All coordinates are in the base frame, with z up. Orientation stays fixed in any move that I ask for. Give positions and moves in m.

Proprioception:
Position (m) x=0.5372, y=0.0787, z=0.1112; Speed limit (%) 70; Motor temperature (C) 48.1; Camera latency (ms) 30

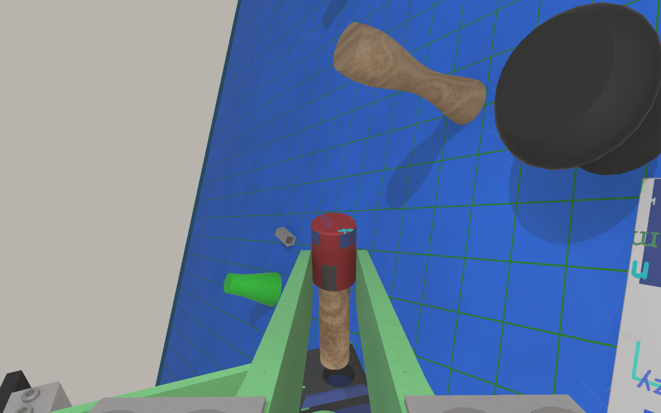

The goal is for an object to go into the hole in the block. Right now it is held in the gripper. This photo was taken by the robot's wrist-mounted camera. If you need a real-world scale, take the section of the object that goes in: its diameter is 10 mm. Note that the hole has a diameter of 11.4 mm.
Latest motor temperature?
48.1 C

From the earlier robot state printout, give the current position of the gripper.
x=0.5372, y=0.0787, z=0.1112
